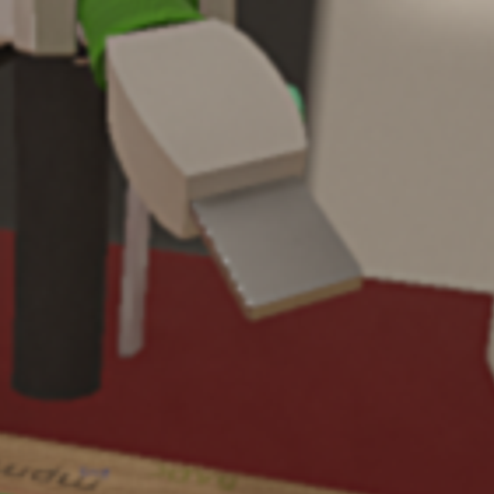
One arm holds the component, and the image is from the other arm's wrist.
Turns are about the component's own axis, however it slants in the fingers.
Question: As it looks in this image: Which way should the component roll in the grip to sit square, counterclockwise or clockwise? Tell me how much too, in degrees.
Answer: 9.3° clockwise
